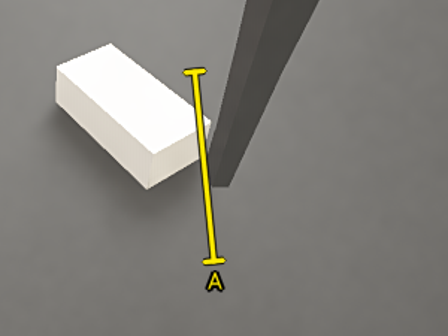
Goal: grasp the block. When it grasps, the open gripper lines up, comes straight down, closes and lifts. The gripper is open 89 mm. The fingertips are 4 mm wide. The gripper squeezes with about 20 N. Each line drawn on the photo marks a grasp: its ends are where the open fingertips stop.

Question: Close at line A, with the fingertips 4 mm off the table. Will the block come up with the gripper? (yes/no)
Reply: no
